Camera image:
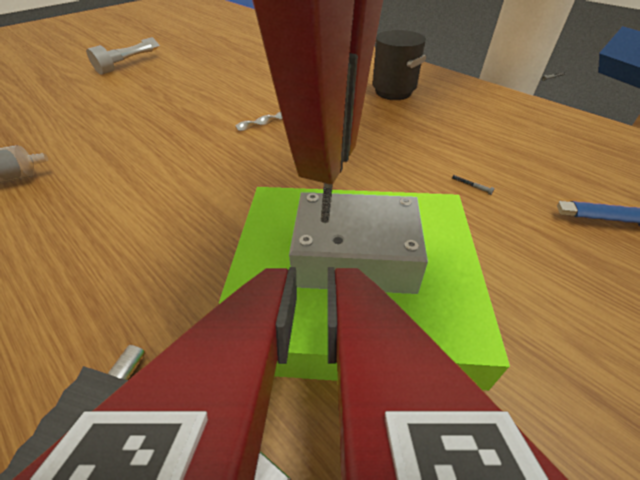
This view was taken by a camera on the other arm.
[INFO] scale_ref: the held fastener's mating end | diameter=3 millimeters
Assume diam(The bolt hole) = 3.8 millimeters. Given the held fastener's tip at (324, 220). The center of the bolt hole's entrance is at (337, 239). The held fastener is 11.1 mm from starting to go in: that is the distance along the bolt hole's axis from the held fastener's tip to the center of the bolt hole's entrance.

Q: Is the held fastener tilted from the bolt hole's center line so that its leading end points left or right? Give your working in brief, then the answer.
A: Leading end at (324, 220)
10 mm back along its center line: (327, 195)
If it were straight, that would be at (324, 197)
The difference has a component of 2.5 px right
At about 3.21 px/mm, that's 2.5 / 3.21 = 0.8 mm
Its top leans asin(0.8 / 10) = 5° that way, so its leading end points left
Final answer: Left
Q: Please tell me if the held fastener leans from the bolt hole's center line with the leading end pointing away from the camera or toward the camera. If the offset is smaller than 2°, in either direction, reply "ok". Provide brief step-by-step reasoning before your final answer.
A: If it were straight, the held fastener would be seen about 47° from end-on
It's seen about 53° from end-on
Its top leans 53 - 47 = 6° away from the camera, so its leading end points toward the camera
Final answer: Toward
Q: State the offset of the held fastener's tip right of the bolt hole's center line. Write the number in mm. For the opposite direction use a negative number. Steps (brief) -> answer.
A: Leading end at (324, 220), bolt hole at (337, 239)
Gap along the axis ≈ 11.1 mm
Pushed straight in, it lands at (325, 243)
Its miss has a component of 12.9 px left
Scale that way ≈ 2.82 px/mm
Offset = 12.9 / 2.82 = 4.6 mm
Final answer: -4.6
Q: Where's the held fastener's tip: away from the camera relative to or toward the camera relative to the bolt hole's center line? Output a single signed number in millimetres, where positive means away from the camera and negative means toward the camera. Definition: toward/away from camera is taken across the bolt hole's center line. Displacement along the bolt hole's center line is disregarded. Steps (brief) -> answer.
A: Leading end at (324, 220), bolt hole at (337, 239)
Gap along the axis ≈ 11.1 mm
Pushed straight in, it lands at (325, 243)
Its miss has a component of 4.4 px toward the camera
Scale that way ≈ 2.04 px/mm
Offset = 4.4 / 2.04 = 2.2 mm
Final answer: -2.2
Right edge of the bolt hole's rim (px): (343, 239)
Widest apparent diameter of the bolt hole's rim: 11 px
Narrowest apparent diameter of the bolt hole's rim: 8 px
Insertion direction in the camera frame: [0.00, 0.69, 0.72]
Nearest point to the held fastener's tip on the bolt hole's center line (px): (338, 216)
